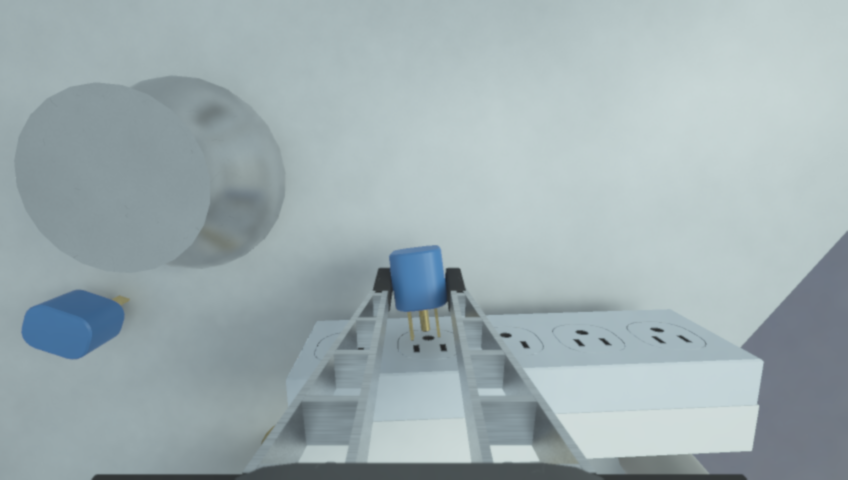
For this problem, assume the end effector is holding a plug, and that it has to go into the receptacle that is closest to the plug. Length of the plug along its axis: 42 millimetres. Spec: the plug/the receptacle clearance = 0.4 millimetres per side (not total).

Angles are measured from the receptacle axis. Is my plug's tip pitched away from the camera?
No.
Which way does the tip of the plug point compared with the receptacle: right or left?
Right
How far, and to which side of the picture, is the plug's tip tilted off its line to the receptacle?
6.3° to the right
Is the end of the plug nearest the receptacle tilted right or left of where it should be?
right
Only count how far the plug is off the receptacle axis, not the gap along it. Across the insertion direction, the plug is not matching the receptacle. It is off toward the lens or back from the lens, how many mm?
Back from the lens, 3.0 mm.
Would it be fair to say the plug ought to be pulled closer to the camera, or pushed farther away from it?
pulled
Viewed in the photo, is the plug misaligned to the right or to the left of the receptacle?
Left
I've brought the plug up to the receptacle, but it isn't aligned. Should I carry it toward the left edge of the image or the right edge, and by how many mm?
The right edge, 1.5 mm
